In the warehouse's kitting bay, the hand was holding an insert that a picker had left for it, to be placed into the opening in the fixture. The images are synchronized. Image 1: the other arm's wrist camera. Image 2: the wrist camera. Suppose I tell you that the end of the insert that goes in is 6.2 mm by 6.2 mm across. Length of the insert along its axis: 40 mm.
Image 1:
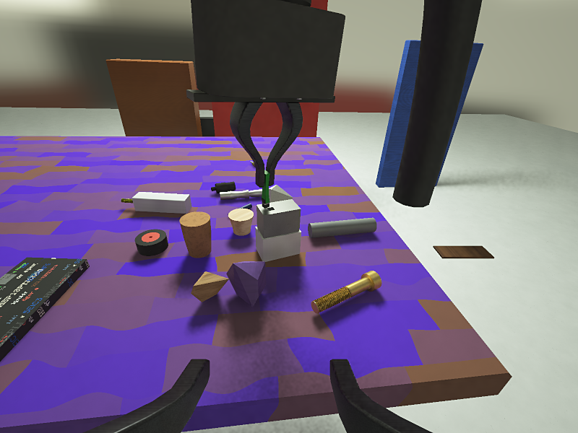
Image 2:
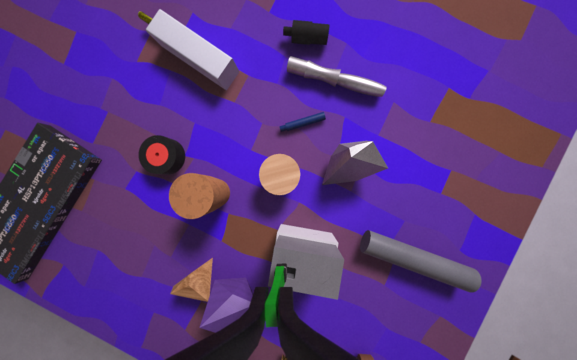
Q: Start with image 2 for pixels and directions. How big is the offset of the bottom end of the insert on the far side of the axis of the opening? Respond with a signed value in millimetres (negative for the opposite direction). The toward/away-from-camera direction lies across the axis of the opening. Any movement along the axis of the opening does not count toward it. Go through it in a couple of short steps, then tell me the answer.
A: Image 2: tip at (282, 268), opening at (290, 273)
Image 1: tip at (265, 206), opening at (270, 208)
Let g be the gap along the axis, d the offset away from image 2's camera, and s the offset to the right in image 2
s ≈ -5.1 mm
In image 2 it looks -1.9 mm out along the axis: 0.4 g + 0.92 d + 0.04 s = -1.9
In image 1 it looks 2.6 mm out along the axis: 0.87 g - 0.46 d + 0.17 s = 2.6
Solving: g = 2.4 mm, d = -2.9 mm
=> -2.9

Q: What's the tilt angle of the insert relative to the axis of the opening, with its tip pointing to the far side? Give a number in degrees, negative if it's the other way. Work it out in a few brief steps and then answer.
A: Tip at (282, 268)
30 mm back along its center line: (274, 300)
If it were straight, that would be at (276, 296)
The difference has a component of 4.5 px to the far side
At about 2.24 px/mm, that's 4.5 / 2.24 = 2.0 mm
Its tail end leans asin(2.0 / 30) = 4° that way, so its tip points to the near side
=> -4

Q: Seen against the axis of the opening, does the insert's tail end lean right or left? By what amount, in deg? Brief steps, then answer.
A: Tip at (282, 268)
30 mm back along its center line: (274, 300)
If it were straight, that would be at (276, 296)
The difference has a component of 1.3 px left
At about 2.24 px/mm, that's 1.3 / 2.24 = 0.6 mm
Its tail end leans asin(0.6 / 30) = 1° that way, so its tip points right
=> 1 deg left

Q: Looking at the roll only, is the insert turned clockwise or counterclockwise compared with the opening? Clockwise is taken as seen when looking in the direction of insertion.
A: Counterclockwise
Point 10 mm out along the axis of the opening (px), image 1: (271, 200)
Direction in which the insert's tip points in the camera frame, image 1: [-0.04, 0.82, 0.57]
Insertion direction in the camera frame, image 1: [-0.03, 0.86, 0.51]
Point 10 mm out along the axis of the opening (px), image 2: (289, 280)
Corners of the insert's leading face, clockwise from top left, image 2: (276, 263), (286, 263), (287, 273), (277, 273)
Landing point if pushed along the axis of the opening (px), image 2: (282, 266)
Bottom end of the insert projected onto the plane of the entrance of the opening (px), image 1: (265, 208)

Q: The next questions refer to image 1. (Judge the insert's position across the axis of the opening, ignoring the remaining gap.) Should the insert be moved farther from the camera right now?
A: No

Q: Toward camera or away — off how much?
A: 1.0 mm away from the camera.
